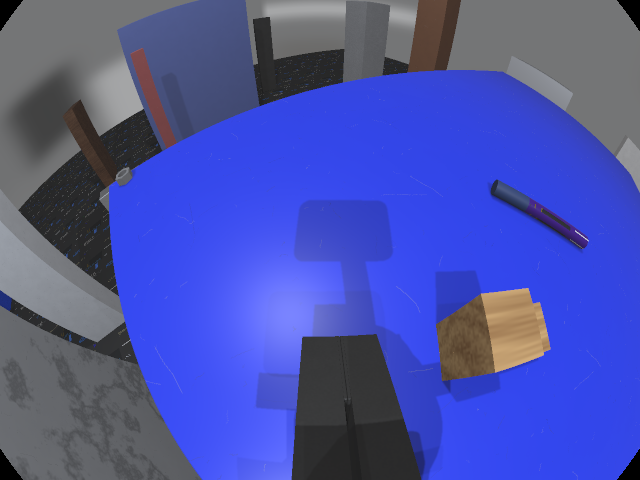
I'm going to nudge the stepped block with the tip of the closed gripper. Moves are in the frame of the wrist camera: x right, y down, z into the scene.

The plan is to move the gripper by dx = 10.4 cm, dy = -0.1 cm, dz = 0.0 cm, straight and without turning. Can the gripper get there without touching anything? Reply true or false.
false

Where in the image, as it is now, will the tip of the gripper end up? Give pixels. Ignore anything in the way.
[522, 325]

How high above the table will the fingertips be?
2.8 cm
